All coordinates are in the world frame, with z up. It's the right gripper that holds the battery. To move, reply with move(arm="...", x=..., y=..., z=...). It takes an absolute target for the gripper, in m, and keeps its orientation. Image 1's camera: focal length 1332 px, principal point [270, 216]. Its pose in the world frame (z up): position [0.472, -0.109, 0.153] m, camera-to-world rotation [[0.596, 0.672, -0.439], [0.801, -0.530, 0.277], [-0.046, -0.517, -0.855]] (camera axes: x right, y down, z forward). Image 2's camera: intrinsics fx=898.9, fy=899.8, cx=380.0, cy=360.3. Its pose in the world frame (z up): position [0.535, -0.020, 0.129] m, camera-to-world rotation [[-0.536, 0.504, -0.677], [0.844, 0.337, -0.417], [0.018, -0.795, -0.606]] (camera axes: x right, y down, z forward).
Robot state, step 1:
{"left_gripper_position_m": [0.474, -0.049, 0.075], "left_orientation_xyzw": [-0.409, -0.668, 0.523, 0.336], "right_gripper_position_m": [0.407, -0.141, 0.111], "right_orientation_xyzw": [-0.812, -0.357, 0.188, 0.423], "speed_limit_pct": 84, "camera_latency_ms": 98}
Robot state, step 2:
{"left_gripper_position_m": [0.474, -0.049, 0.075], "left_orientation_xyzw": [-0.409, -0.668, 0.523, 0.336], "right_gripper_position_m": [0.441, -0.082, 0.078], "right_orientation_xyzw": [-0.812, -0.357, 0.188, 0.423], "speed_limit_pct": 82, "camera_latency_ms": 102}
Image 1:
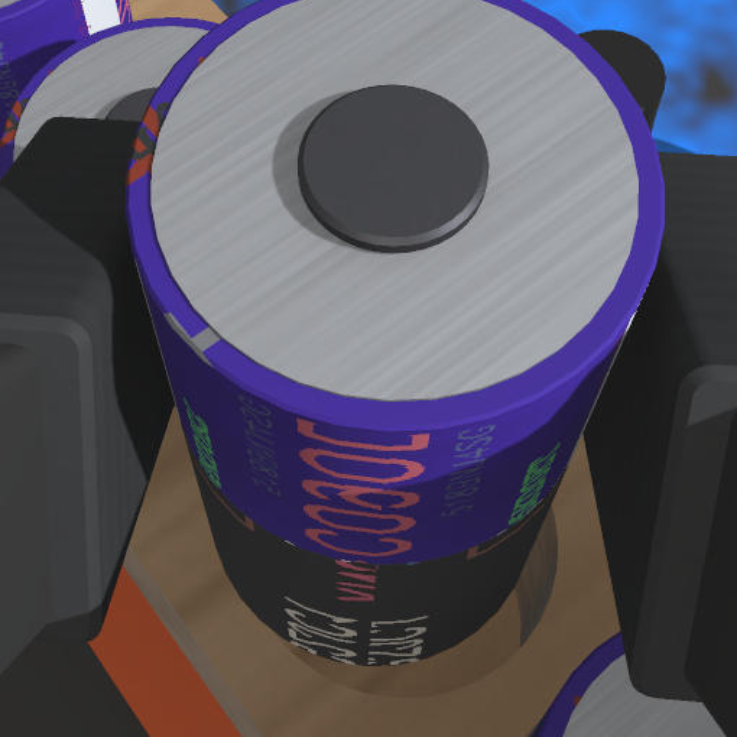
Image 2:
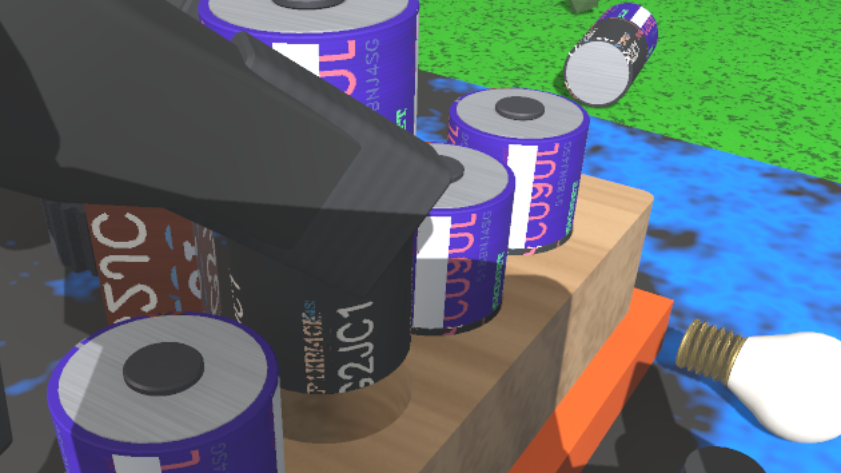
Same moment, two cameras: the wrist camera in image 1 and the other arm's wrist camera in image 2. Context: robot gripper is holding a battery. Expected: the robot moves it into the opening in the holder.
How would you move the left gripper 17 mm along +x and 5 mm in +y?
move(arm="left", x=0.491, y=-0.044, z=0.075)
